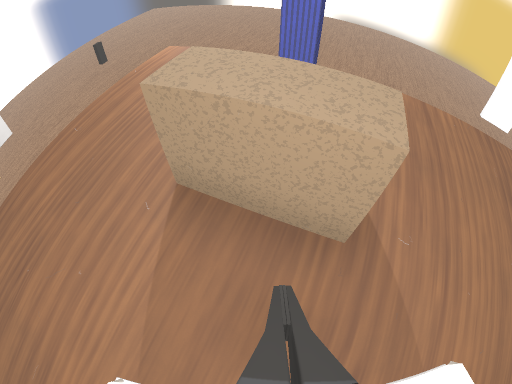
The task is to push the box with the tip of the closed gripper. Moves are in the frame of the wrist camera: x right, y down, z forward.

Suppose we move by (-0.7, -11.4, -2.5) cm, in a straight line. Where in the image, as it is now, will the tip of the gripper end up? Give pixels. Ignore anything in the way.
(272, 66)

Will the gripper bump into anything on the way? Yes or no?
Yes

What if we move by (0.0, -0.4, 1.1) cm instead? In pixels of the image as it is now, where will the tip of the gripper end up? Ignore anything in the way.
(279, 280)

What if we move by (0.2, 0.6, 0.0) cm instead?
(285, 303)
